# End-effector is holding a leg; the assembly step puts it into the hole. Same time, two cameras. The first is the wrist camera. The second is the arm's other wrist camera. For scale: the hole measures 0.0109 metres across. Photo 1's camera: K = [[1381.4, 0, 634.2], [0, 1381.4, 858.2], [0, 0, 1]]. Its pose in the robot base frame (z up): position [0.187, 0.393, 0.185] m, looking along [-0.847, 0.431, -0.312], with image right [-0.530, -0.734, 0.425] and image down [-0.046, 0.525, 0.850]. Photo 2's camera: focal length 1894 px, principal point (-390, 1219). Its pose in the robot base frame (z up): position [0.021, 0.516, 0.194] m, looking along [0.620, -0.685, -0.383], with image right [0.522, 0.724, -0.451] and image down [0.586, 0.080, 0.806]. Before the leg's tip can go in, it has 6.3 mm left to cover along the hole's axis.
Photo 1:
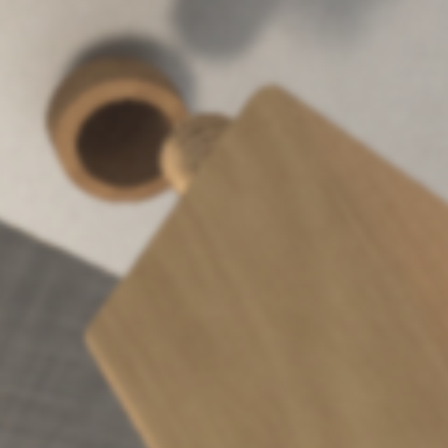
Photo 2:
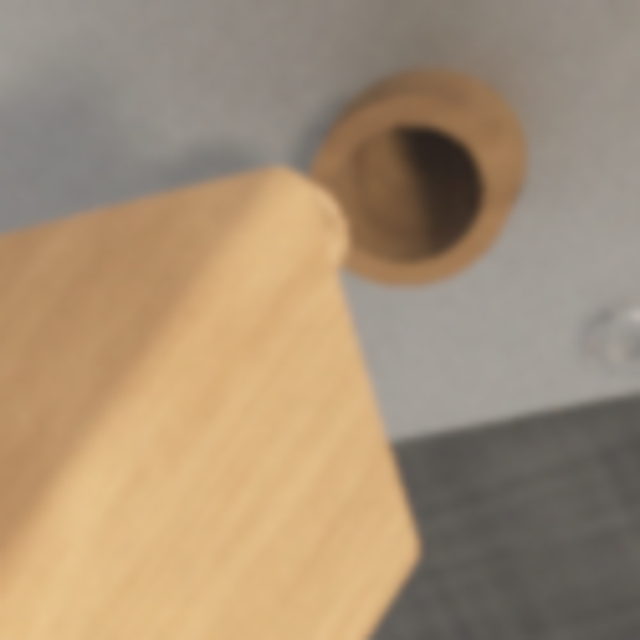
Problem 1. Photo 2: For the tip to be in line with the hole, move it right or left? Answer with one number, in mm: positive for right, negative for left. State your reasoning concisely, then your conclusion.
Tip at (284, 234), hole at (407, 196)
Gap along the axis ≈ 6.3 mm
Pushed straight in, it lands at (311, 184)
Its miss has a component of 91.2 px left
Scale that way ≈ 13.43 px/mm
Offset = 91.2 / 13.43 = 6.8 mm
So: 6.8
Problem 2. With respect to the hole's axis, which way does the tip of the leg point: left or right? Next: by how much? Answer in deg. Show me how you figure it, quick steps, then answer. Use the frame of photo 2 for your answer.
Tip at (284, 234)
30 mm back along its center line: (101, 498)
If it were straight, that would be at (146, 498)
The difference has a component of 40.8 px left
At about 14.55 px/mm, that's 40.8 / 14.55 = 2.8 mm
Its tail end leans asin(2.8 / 30) = 5° that way, so its tip points right
So: right, 5°
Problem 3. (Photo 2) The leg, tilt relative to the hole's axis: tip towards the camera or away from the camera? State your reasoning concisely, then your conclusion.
If it were straight, the leg would be seen about 35° from end-on
It's seen about 39° from end-on
Its tail end leans 39 - 35 = 4° away from the camera, so its tip points towards the camera
So: towards
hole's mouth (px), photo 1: (127, 144)
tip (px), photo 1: (205, 153)
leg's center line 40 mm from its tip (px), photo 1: (376, 413)
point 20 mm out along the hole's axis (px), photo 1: (188, 280)
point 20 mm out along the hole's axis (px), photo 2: (324, 364)
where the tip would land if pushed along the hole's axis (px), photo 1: (186, 112)
